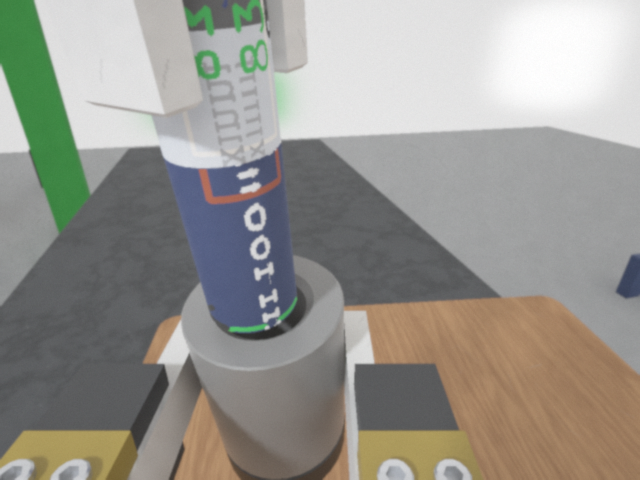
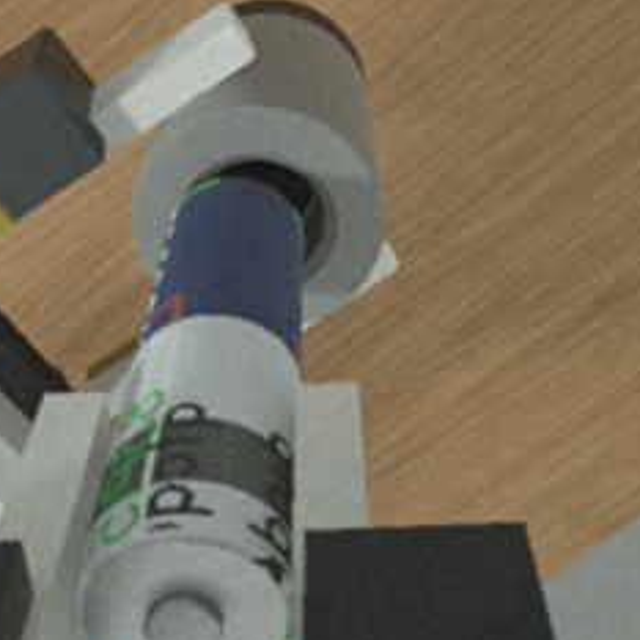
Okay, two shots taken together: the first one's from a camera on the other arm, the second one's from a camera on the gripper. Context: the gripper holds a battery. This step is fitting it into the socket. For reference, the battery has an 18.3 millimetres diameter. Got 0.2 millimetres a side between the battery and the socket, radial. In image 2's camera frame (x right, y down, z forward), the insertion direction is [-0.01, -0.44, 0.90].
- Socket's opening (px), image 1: x=263, y=301
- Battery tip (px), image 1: x=253, y=300
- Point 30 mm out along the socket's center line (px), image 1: x=241, y=176
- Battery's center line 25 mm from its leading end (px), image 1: x=233, y=195
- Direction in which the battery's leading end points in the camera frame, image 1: [0.03, 0.82, 0.58]
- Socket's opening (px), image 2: x=258, y=226
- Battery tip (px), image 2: x=235, y=236
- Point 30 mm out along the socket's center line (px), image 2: x=246, y=349
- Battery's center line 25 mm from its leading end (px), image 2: x=222, y=339
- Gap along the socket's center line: 2.7 mm
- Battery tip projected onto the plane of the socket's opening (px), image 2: x=237, y=227
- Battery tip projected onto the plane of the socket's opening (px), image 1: x=255, y=309

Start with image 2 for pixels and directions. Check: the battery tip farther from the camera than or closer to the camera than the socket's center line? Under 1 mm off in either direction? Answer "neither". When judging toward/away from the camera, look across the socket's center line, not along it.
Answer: neither

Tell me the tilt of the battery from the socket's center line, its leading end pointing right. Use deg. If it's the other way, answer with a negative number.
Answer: 0
